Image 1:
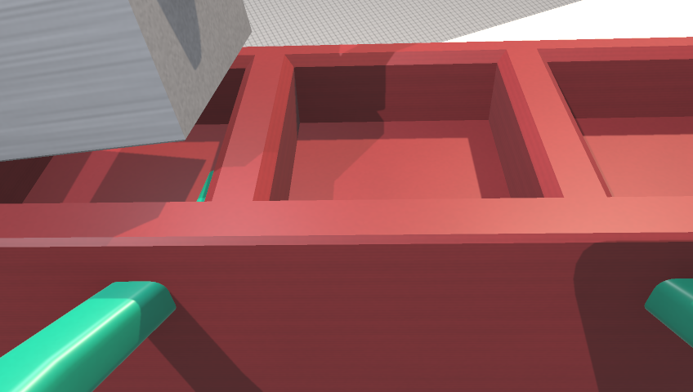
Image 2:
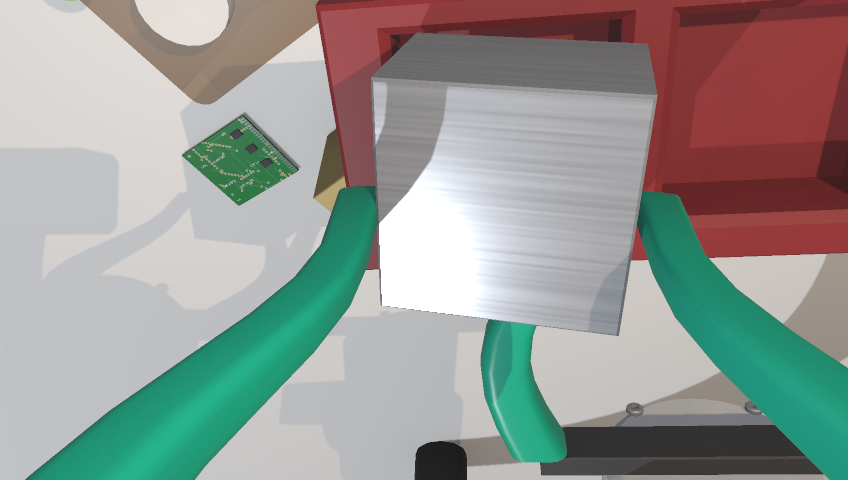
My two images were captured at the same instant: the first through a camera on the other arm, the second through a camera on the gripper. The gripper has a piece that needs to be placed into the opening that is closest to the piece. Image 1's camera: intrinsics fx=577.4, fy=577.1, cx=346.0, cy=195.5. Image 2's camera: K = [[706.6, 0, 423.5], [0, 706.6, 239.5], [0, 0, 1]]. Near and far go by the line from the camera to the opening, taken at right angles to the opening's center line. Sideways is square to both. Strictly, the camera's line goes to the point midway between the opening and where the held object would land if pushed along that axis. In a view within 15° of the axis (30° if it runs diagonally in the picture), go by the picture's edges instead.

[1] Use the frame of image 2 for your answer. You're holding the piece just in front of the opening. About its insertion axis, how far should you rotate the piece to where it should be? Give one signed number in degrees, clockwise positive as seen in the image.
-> -4°
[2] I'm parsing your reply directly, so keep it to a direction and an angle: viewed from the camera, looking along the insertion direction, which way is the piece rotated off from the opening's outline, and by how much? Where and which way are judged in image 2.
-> clockwise 4°
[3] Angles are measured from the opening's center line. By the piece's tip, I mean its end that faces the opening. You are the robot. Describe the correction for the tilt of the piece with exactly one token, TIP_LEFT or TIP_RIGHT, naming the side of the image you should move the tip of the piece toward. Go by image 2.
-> TIP_LEFT
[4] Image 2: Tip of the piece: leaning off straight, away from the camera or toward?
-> Away
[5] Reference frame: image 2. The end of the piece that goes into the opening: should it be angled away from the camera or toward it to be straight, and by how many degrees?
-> Toward the camera, 5°
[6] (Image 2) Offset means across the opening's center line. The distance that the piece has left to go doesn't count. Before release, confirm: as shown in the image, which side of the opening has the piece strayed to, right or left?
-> Right
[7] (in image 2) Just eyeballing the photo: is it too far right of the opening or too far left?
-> It's too far right.
